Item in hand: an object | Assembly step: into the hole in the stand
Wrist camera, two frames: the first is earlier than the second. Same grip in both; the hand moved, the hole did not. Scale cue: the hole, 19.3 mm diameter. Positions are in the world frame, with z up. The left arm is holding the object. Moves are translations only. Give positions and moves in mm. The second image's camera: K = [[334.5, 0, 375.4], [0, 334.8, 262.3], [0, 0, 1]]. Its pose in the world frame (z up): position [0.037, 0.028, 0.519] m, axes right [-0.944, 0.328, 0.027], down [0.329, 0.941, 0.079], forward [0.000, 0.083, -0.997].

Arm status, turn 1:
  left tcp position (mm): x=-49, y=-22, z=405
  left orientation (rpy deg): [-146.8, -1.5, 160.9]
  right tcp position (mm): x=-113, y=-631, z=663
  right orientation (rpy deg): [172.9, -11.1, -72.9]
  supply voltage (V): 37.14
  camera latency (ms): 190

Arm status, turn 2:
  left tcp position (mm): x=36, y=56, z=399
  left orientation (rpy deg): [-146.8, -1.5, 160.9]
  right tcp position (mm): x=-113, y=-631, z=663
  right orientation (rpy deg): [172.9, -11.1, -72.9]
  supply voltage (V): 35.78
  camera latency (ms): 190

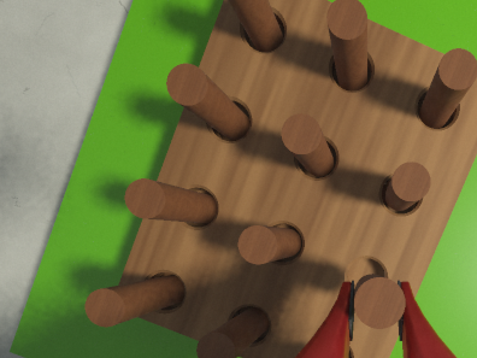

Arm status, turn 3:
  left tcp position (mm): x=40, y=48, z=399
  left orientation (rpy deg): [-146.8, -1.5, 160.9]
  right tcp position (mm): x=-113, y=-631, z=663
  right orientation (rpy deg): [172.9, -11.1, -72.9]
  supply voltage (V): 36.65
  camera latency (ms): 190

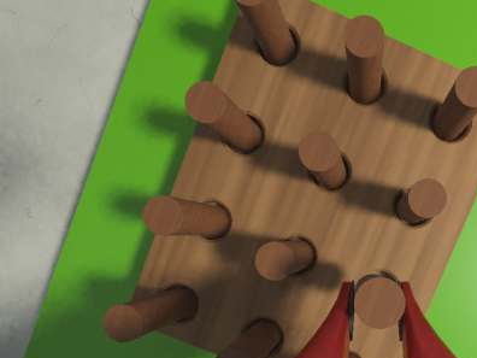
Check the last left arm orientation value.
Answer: [-146.8, -1.5, 160.9]
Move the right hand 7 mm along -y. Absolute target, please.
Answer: x=-113, y=-638, z=663
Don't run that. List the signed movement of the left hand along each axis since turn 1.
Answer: x=89, y=70, z=-6
